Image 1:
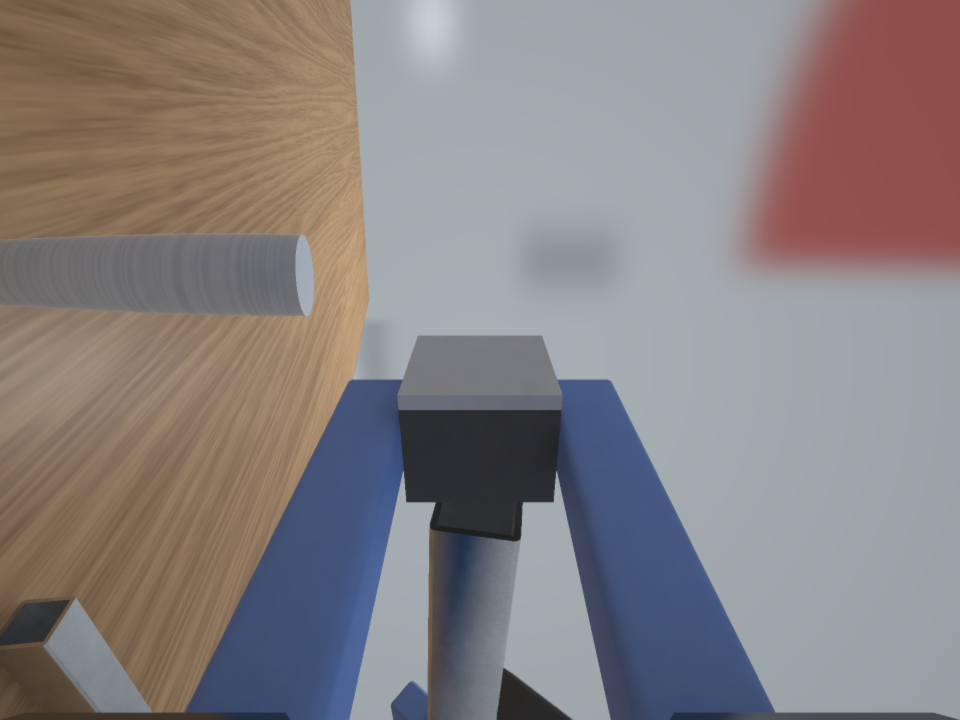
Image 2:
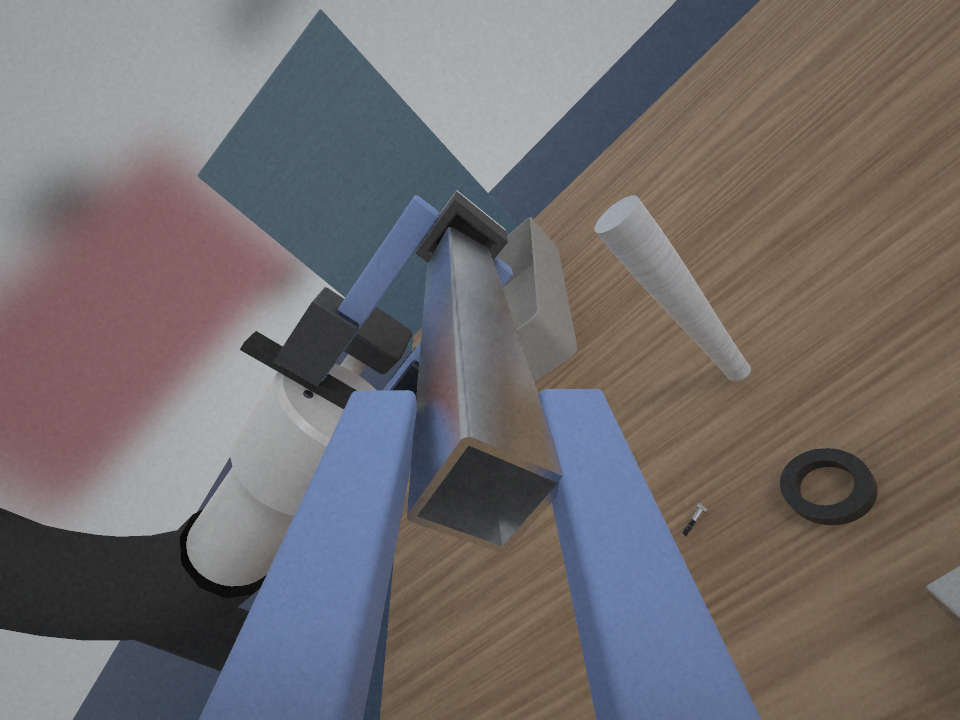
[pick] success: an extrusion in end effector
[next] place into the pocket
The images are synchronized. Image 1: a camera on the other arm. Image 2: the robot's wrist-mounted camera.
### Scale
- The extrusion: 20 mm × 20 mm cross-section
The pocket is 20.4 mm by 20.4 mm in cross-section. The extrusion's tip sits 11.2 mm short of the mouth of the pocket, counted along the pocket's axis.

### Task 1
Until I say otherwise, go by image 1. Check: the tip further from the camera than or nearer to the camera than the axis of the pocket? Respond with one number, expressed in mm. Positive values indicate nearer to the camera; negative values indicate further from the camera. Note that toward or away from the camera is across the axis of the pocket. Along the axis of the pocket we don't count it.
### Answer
2
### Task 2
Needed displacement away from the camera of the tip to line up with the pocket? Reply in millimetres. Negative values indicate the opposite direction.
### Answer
2
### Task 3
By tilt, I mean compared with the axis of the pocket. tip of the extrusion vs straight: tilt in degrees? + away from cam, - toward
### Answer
-2°
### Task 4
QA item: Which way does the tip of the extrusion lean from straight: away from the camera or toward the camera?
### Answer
The tip leans 2° toward the camera.
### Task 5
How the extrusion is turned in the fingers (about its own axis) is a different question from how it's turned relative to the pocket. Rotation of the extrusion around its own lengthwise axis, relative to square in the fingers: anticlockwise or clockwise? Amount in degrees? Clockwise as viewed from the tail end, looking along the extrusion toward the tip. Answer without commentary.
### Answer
31° clockwise
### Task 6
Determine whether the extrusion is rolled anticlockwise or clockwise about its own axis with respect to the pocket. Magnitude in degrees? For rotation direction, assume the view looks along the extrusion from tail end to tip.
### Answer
7° anticlockwise
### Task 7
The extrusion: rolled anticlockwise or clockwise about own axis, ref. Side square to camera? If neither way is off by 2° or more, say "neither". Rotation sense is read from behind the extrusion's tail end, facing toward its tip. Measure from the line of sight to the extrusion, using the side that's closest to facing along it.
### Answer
anticlockwise
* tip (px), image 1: (479, 502)
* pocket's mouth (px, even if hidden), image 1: (479, 457)
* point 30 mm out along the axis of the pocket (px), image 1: (479, 555)
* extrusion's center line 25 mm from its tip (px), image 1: (474, 575)
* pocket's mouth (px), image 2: (461, 247)
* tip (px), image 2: (458, 258)
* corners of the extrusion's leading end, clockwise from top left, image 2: (449, 225), (491, 249), (466, 289), (425, 267)
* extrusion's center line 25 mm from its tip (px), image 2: (460, 278)
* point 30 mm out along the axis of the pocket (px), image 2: (459, 269)
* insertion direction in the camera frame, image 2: [-0.01, -0.49, 0.87]
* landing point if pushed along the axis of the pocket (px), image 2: (459, 251)
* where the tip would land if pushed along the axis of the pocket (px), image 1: (479, 462)
